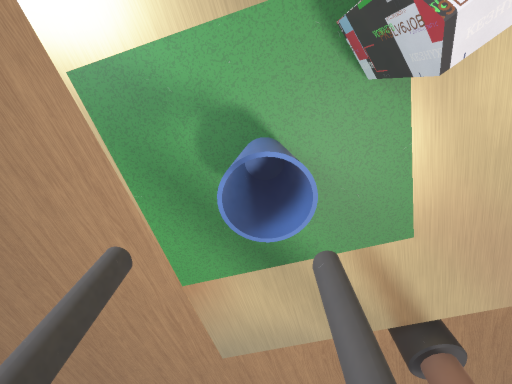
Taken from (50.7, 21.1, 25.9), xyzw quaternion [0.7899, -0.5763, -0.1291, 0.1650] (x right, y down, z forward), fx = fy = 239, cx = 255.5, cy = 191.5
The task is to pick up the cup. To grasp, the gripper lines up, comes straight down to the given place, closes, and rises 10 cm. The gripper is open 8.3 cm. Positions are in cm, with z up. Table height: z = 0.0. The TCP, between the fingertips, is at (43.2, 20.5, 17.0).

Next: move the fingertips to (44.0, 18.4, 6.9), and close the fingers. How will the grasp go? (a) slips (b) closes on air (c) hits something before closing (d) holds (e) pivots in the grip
d

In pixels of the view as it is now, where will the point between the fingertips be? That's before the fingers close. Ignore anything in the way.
(266, 178)

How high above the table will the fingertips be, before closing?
6.9 cm

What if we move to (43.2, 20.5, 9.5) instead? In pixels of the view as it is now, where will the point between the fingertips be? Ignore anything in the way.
(236, 192)

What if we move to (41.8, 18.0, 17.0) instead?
(264, 292)
